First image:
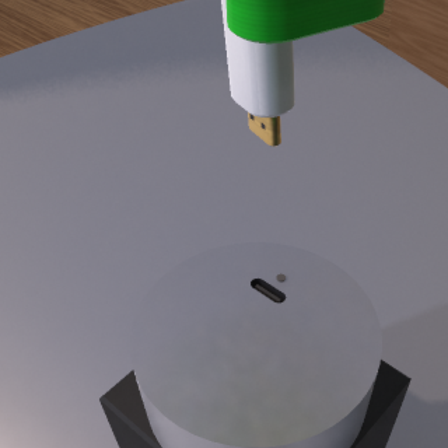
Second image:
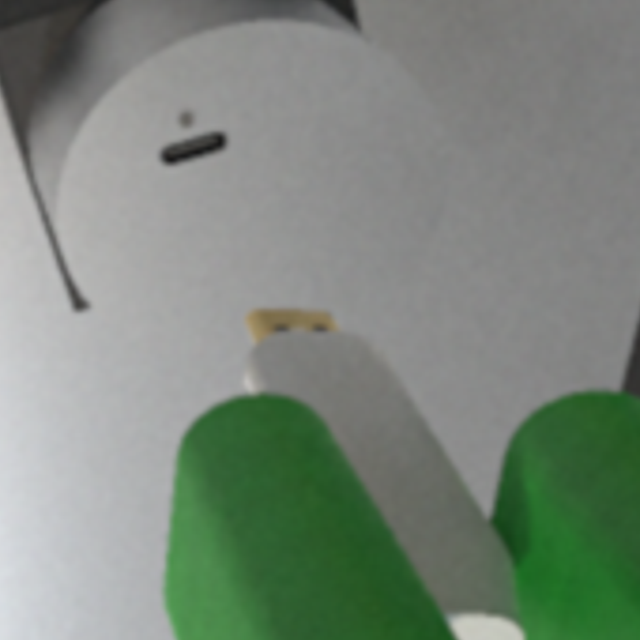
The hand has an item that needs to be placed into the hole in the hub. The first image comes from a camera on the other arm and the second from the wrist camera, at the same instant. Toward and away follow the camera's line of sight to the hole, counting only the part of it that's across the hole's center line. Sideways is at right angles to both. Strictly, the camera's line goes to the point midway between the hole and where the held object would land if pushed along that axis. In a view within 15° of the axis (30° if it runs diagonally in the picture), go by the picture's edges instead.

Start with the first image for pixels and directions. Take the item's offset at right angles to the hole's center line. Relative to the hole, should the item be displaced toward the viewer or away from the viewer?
Toward the viewer

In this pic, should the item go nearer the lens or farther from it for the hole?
Nearer

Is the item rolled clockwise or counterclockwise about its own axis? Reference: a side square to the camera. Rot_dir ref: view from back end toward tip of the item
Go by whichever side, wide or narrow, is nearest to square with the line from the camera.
Counterclockwise

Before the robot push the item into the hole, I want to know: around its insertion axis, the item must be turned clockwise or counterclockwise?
Counterclockwise

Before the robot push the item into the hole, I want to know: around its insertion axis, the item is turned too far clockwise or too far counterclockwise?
Too far clockwise

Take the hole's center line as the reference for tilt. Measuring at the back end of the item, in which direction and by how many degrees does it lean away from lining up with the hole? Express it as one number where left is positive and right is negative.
+3°

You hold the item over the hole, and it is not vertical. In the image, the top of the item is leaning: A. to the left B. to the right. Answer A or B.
A
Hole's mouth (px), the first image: (268, 290)
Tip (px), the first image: (264, 135)
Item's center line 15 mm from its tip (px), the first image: (259, 57)
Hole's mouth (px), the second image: (193, 148)
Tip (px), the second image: (287, 318)
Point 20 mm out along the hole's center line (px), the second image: (248, 229)
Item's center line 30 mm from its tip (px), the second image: (420, 573)
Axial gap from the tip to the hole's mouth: 38.0 mm
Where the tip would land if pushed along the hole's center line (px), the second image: (174, 143)
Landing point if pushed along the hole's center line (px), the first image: (265, 281)

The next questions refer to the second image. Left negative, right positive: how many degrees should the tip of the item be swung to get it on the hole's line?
-4°

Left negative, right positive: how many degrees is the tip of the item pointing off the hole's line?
4°
